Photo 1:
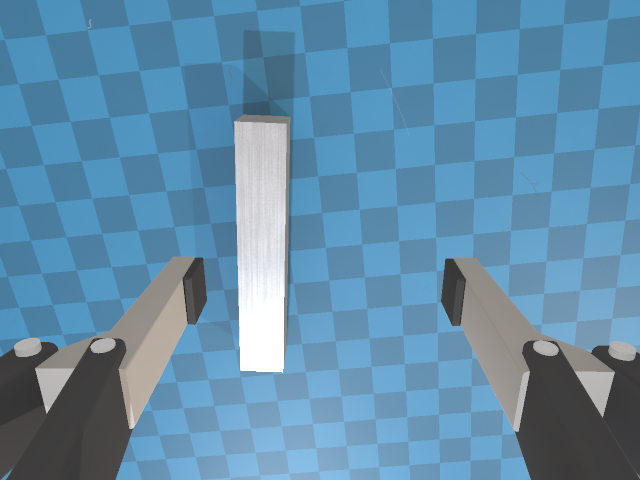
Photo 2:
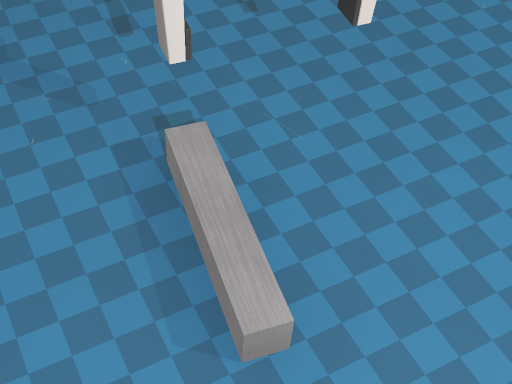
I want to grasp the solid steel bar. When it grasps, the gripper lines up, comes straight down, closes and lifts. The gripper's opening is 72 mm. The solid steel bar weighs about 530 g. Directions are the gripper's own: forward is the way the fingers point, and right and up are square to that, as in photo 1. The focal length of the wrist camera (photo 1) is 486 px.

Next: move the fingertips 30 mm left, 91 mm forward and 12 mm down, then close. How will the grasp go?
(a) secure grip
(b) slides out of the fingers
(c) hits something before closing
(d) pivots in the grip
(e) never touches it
a

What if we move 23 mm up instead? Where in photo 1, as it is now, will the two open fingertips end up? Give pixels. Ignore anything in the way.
[198, 208] and [450, 209]

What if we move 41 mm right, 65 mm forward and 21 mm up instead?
[336, 165] and [511, 165]
